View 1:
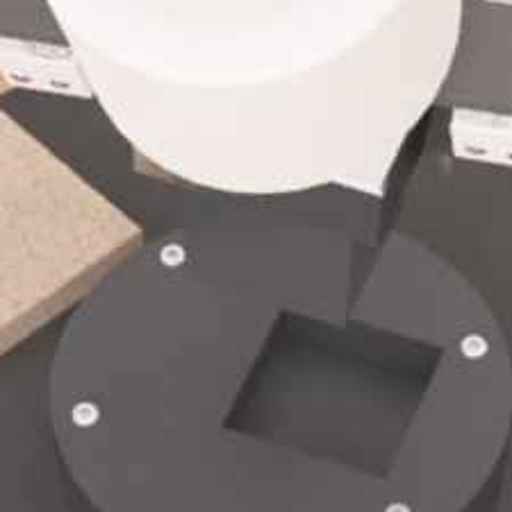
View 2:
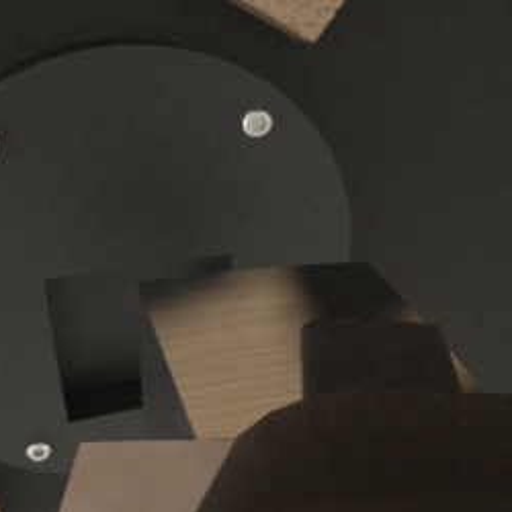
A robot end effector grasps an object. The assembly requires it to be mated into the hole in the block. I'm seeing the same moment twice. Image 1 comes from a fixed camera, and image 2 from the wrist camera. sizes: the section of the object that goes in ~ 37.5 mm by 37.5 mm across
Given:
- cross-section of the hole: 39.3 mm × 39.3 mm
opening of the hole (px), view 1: (334, 387)
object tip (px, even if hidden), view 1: (293, 242)
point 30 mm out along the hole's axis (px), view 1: (335, 304)
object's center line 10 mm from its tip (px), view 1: (295, 213)
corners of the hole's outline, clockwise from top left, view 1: (286, 299), (445, 348), (385, 479), (221, 426)
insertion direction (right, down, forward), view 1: [0.03, 0.57, 0.82]
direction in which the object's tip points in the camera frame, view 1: [-0.01, 0.56, 0.83]
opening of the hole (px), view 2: (142, 342)
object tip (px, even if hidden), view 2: (247, 359)
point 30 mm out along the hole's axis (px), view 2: (176, 431)
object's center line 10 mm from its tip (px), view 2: (267, 397)
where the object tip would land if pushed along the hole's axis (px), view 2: (198, 277)
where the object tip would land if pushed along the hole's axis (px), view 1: (294, 328)
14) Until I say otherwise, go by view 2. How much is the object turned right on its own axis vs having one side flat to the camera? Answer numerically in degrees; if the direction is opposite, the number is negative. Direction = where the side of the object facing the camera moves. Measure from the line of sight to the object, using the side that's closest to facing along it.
26.7
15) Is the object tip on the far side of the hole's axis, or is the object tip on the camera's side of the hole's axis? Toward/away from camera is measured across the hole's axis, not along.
camera's side
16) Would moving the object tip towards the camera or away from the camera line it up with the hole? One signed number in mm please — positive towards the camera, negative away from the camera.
-9.3
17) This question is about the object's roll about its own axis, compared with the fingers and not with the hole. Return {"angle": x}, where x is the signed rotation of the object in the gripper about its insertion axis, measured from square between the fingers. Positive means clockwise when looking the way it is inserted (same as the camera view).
{"angle": 7.3}
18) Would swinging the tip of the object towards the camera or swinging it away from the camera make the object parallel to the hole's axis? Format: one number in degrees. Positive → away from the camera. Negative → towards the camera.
2.3
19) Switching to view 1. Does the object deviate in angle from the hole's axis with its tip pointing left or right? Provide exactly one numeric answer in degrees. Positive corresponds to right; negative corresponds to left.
-2.3
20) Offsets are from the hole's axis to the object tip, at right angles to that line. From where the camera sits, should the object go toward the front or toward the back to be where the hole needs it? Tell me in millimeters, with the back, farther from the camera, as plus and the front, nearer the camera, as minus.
-17.0 mm
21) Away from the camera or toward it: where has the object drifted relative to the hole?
Away from it
